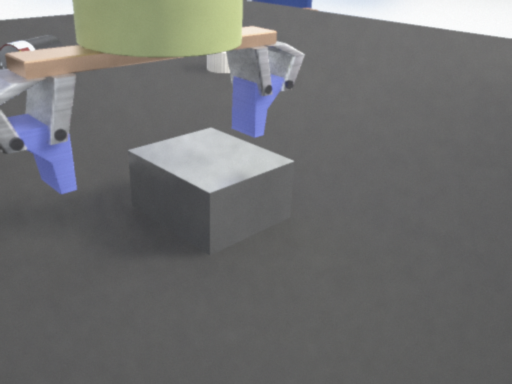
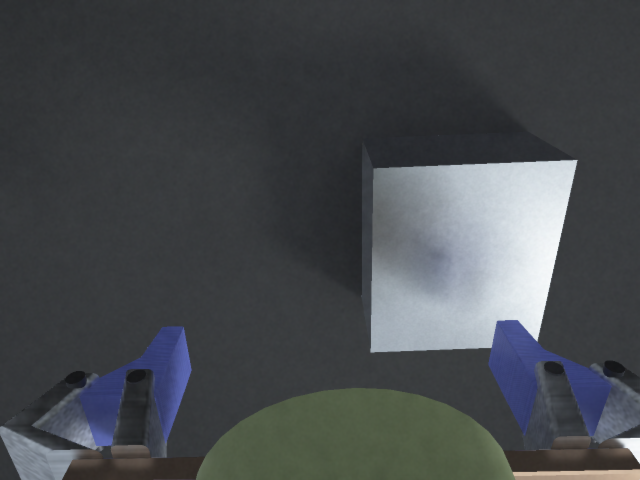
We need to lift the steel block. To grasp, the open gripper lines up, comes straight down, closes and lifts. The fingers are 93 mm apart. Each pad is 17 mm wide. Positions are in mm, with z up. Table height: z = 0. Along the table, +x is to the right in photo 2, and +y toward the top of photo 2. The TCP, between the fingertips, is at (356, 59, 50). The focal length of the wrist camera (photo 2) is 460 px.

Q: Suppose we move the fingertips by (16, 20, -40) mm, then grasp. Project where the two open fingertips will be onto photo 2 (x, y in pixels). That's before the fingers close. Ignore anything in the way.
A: (253, 231) and (508, 226)

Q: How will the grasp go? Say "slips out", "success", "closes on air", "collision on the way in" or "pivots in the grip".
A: collision on the way in

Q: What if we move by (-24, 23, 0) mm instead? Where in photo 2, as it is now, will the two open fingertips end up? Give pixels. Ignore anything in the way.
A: (91, 286) and (420, 280)
